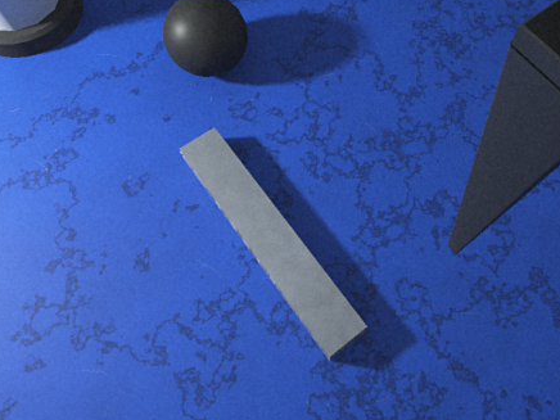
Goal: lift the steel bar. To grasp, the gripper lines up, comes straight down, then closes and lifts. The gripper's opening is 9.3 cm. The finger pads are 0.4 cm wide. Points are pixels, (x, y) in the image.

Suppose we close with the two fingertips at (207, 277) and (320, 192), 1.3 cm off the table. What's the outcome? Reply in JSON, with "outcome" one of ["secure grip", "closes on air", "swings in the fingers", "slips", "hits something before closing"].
{"outcome": "secure grip"}
